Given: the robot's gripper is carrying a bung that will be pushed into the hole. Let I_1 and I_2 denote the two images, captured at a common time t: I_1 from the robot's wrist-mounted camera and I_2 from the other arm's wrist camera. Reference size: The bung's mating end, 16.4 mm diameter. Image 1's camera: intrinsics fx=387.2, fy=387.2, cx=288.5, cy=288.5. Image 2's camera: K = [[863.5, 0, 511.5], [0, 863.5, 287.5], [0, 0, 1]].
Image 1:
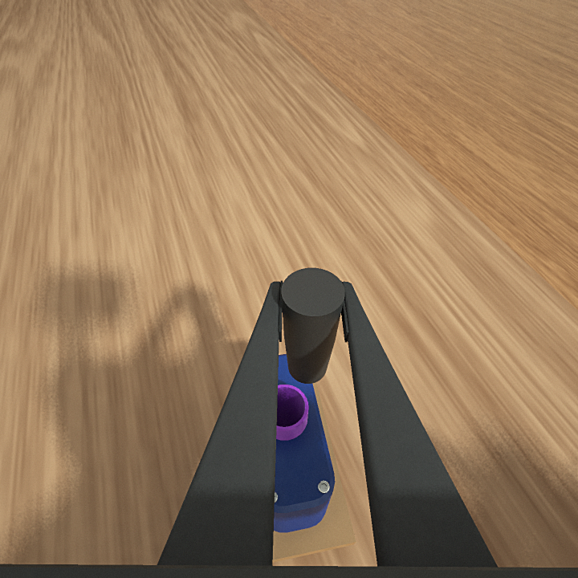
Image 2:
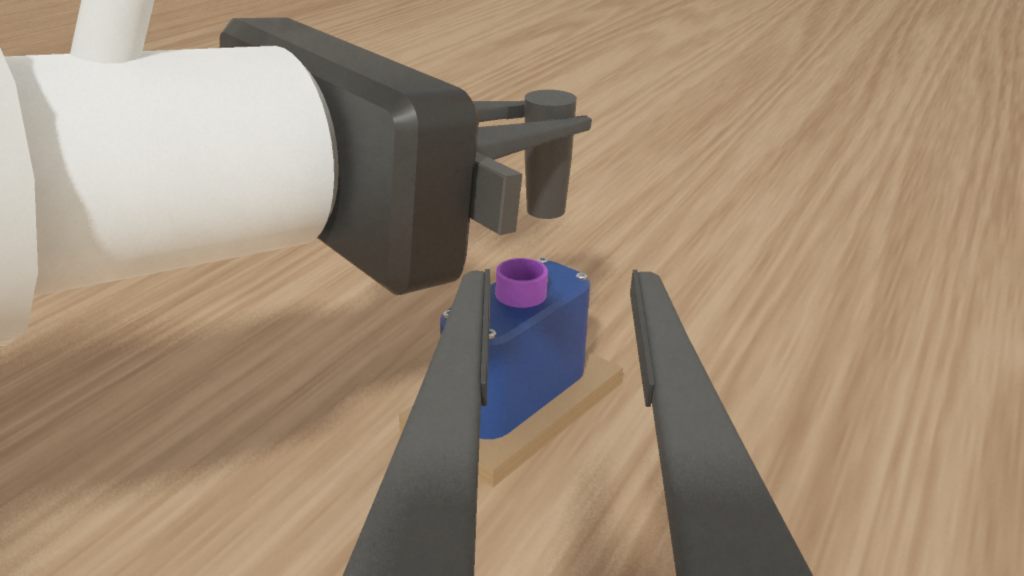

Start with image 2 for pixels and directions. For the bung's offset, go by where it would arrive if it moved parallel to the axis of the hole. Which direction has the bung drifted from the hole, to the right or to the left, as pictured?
It has drifted to the right.

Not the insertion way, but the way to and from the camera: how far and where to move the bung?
4.0 mm farther from the camera
